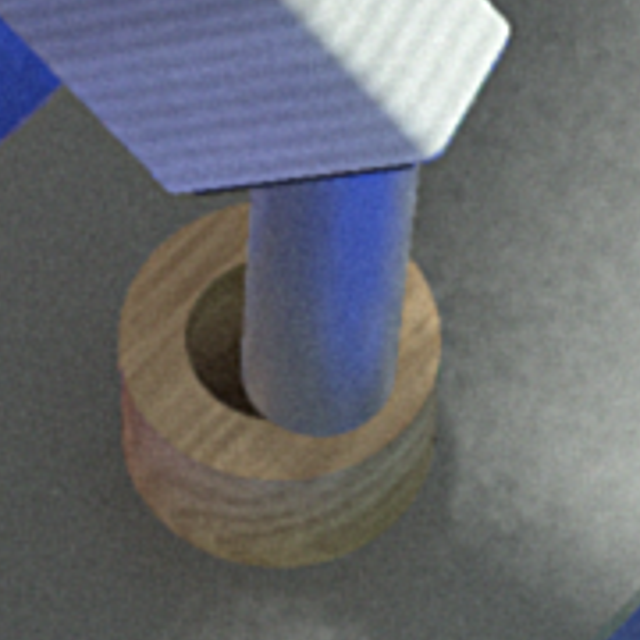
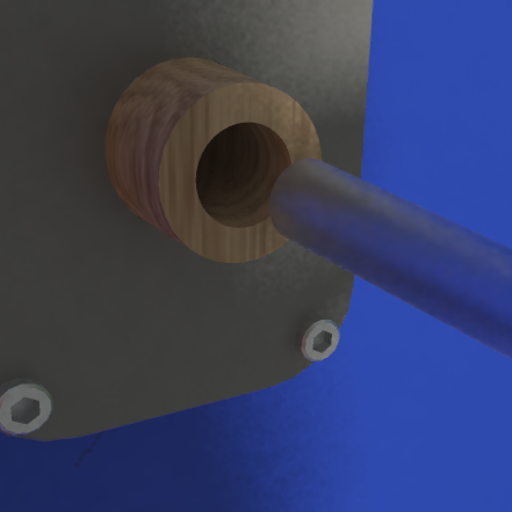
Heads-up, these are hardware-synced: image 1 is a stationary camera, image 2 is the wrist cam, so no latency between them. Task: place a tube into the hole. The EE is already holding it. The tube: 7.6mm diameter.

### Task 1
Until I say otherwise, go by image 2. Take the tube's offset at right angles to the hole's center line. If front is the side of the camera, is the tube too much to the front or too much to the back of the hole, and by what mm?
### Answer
Too much to the back, 4.1 mm.
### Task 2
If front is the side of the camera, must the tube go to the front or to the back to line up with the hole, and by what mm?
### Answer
To the front, 4.1 mm.
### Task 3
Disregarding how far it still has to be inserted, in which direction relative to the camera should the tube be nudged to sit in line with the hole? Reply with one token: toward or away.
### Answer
toward
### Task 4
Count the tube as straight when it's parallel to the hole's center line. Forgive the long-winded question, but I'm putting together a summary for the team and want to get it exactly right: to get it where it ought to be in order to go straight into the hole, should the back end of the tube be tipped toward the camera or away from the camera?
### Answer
Toward
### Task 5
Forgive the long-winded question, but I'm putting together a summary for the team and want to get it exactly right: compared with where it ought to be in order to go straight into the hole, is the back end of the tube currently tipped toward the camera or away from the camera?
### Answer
Away
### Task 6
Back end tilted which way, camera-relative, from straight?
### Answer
Away from the camera.
